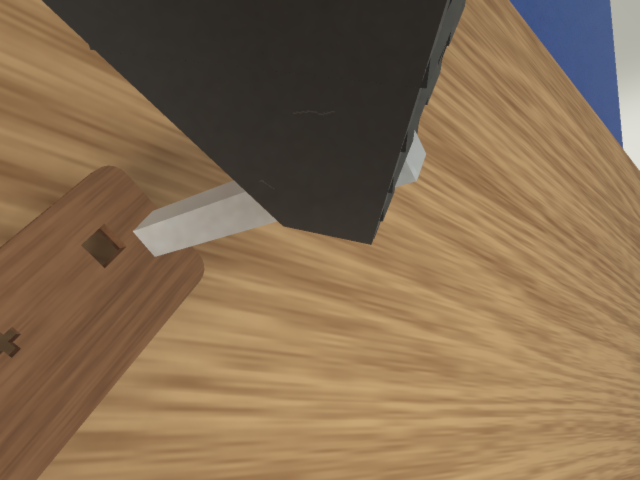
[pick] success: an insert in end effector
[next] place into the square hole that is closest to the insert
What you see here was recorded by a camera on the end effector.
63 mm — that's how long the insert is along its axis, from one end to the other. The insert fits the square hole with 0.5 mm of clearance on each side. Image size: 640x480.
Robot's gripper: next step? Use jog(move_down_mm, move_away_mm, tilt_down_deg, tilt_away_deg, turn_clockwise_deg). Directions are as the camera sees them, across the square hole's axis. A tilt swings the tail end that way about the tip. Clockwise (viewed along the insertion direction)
jog(-0.5, 0.5, 2, -10, -1)
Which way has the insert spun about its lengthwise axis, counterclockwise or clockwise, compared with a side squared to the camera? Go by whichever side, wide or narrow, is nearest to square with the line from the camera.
counterclockwise
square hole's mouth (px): (104, 245)
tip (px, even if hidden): (152, 234)
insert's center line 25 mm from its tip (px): (232, 207)
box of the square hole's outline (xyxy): [80, 223, 126, 268]
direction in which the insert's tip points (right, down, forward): [-0.80, 0.20, 0.56]
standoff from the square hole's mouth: 27.2 mm
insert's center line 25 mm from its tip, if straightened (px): (215, 216)
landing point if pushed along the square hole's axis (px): (103, 248)
